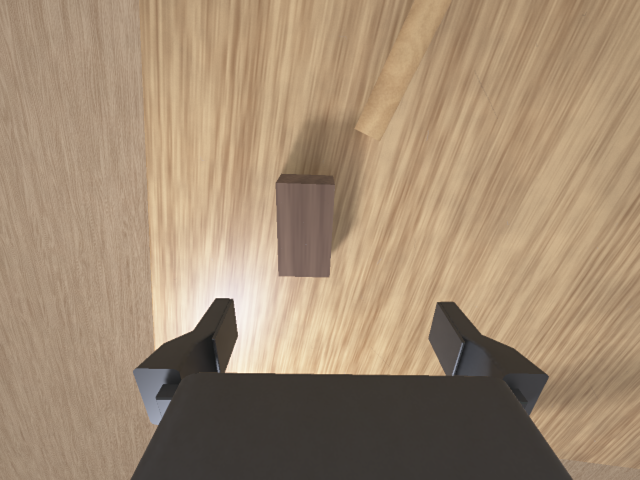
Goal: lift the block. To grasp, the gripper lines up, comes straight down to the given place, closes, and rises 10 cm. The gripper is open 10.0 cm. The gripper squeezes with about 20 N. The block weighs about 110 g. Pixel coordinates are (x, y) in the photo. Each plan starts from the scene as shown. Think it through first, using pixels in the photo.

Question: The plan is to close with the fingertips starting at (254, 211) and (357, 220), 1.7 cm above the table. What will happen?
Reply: Way in: clear.
The fingers overlap it by 2.2 cm from their tips.
Width at the pads: 5.1 cm
Once gripped, the pads press on it head-on.
Weight: about 110 g
Center of mass: (305, 226), 0.9 cm horizontally from the middle of where it's gripped
The pads can hold that.
Answer: It's held firmly, and lifts cleanly.

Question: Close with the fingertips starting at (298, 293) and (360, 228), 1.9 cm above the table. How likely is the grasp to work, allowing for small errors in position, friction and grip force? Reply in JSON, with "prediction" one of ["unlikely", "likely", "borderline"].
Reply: Way in: clear.
The fingers overlap it by 2.0 cm from their tips.
They meet a corner or a slope.
That's too steep for friction to hold.
Answer: {"prediction": "unlikely"}

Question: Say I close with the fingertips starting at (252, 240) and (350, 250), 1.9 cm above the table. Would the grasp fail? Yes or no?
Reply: Way in: clear.
The fingers overlap it by 2.0 cm from their tips.
Width at the pads: 5.0 cm
Once gripped, the pads press on it head-on.
Weight: about 110 g
Center of mass: (305, 226), 2.2 cm horizontally from the middle of where it's gripped
The pads can hold that.
Answer: No

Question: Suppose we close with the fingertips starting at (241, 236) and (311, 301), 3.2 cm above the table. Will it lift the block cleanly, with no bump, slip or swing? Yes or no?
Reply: Way in: clear.
The fingers overlap it by 0.7 cm from their tips.
They meet a corner or a slope.
That's too steep for friction to hold.
Answer: No

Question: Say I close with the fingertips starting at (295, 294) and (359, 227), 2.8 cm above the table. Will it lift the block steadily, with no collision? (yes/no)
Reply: Way in: clear.
The fingers overlap it by 1.1 cm from their tips.
They meet a corner or a slope.
That's too steep for friction to hold.
Answer: no

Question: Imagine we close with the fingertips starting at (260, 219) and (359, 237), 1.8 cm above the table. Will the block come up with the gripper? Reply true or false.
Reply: Way in: clear.
The fingers overlap it by 2.1 cm from their tips.
Width at the pads: 5.3 cm
Once gripped, the pads press on it about 5° from head-on.
Weight: about 110 g
Center of mass: (305, 226), 0.2 cm horizontally from the middle of where it's gripped
The pads can hold that.
Answer: true
